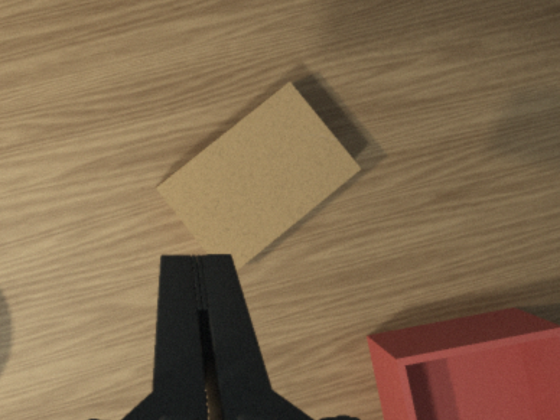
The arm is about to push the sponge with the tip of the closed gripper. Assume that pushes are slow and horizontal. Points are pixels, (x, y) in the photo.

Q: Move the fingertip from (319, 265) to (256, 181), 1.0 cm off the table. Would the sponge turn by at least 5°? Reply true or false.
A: false
